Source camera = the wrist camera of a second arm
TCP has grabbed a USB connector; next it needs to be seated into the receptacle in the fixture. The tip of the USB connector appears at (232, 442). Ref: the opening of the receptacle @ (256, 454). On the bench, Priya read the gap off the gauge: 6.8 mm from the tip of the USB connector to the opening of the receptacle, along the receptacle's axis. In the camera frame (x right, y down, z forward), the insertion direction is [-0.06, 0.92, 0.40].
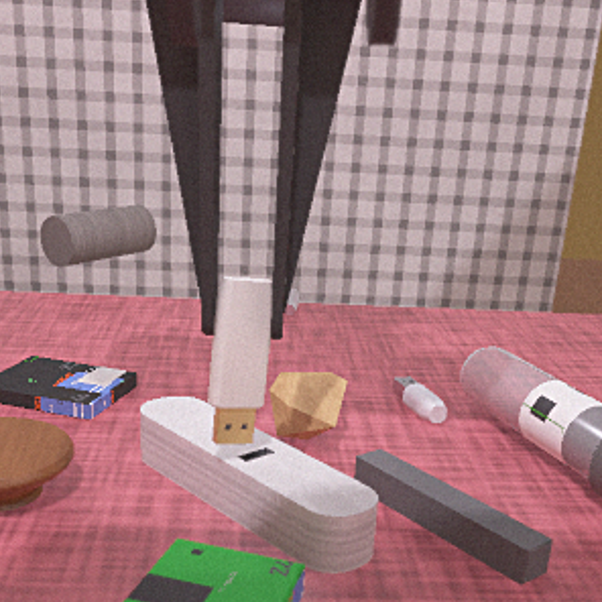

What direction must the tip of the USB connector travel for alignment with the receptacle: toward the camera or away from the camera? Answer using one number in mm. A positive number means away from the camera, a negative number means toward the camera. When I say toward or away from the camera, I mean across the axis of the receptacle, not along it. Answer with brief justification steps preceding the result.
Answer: Lower end at (232, 442), receptacle at (256, 454)
Gap along the axis ≈ 6.8 mm
Pushed straight in, it lands at (231, 461)
Its miss has a component of 8.2 px toward the camera
Scale that way ≈ 1.36 px/mm
Offset = 8.2 / 1.36 = 6.0 mm
So: 6.0
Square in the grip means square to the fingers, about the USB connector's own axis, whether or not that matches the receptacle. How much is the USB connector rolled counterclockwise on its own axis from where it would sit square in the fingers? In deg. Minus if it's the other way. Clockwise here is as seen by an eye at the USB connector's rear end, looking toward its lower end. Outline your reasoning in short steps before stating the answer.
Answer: Across its lower end, its midline runs from (213, 442) to (250, 441)
Square in the fingers, that would run from (212, 439) to (251, 444)
So it's rolled about 24° counterclockwise
So: 24
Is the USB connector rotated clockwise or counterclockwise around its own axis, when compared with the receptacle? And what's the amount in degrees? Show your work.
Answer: Across its lower end, its midline runs from (213, 442) to (250, 441)
Matched to the receptacle, that would run from (216, 444) to (247, 439)
So it's rolled about 19° clockwise
So: clockwise, 19°
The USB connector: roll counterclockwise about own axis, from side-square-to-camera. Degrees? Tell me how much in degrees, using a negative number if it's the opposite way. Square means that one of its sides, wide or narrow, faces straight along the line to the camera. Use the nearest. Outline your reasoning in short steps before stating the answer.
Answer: Across its lower end, its midline runs from (213, 442) to (250, 441)
Square to the camera, that would run from (212, 440) to (251, 443)
So it's rolled about 21° counterclockwise
So: 21
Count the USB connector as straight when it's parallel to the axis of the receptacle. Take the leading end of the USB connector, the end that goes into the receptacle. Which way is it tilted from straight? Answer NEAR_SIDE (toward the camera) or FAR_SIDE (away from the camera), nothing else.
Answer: NEAR_SIDE
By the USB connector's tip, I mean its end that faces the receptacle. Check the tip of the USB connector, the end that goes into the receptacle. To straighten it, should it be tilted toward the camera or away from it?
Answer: Away from it
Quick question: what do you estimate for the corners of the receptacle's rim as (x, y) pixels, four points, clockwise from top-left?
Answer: (236, 456), (266, 447), (275, 452), (246, 462)
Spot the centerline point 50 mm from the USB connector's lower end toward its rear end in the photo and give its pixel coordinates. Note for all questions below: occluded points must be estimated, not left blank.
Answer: (247, 279)
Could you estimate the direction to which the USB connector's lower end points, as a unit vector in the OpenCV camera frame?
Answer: [-0.11, 0.95, 0.29]
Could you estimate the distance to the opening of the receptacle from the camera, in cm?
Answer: 28.4 cm
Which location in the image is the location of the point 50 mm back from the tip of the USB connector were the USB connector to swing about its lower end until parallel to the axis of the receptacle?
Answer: (236, 282)
